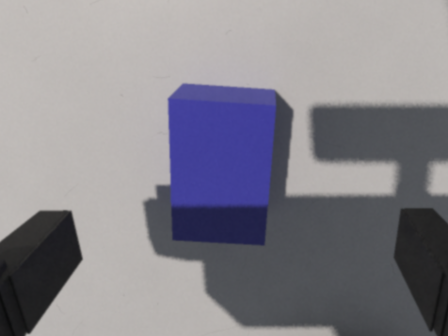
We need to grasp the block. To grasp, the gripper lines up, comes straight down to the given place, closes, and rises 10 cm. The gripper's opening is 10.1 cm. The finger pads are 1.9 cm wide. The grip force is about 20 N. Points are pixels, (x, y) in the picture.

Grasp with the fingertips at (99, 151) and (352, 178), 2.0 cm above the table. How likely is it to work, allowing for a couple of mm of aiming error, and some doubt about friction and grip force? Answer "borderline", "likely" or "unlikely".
likely
